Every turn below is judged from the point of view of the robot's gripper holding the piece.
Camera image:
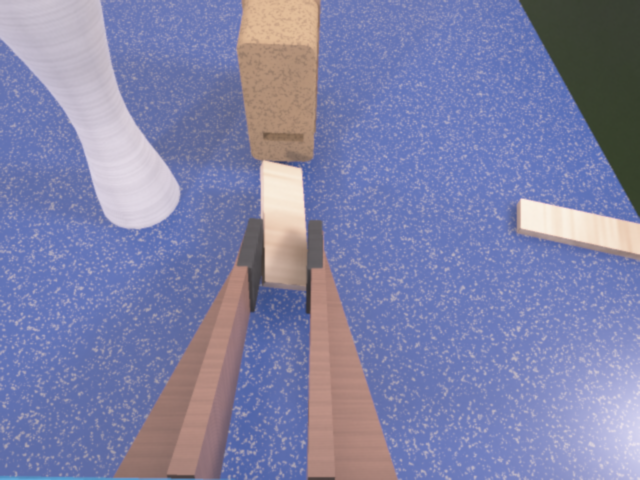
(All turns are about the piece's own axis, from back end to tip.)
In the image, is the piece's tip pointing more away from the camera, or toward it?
away

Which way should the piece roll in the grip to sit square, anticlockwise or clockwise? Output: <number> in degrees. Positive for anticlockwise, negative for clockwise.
+21
